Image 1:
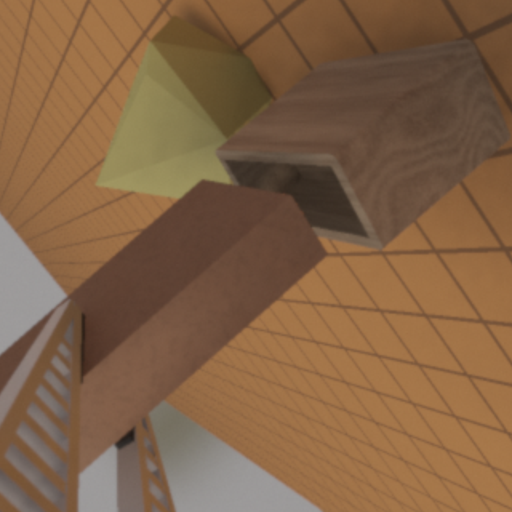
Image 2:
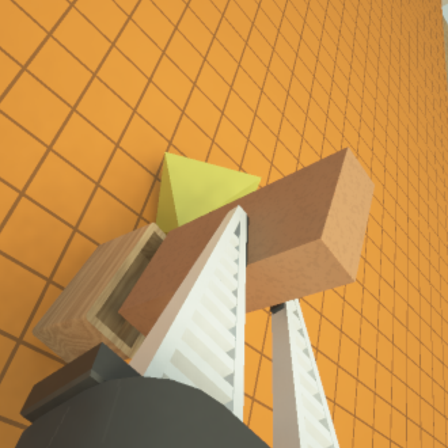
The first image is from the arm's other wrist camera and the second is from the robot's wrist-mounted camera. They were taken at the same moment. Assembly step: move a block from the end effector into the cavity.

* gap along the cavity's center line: 9 mm
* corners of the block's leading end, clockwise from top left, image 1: [202, 178], [291, 194], [328, 254], [235, 226]

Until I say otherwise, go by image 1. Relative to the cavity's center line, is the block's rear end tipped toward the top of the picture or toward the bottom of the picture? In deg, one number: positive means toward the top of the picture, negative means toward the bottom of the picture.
-1
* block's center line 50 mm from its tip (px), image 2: [254, 246]
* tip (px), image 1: [259, 212]
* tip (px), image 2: [159, 282]
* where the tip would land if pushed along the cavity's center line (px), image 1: [285, 190]
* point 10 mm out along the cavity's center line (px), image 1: [259, 220]
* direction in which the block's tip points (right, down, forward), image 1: [0.75, -0.66, 0.04]
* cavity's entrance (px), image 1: [289, 194]

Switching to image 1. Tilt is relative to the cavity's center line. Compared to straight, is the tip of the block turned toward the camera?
Yes

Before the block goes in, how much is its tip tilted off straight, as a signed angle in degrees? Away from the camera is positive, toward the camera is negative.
-3°
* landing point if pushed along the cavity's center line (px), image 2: [146, 287]
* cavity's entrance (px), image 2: [143, 286]
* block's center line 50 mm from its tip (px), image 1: [105, 347]

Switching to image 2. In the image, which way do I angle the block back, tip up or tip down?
Tip up

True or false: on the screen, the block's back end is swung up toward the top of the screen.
True
